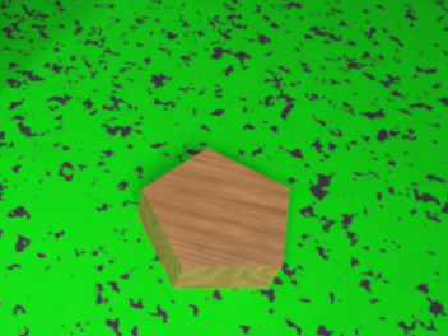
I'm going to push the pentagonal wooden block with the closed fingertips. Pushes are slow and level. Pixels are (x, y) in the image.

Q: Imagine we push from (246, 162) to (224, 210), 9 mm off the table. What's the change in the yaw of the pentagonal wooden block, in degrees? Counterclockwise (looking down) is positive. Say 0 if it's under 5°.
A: 0
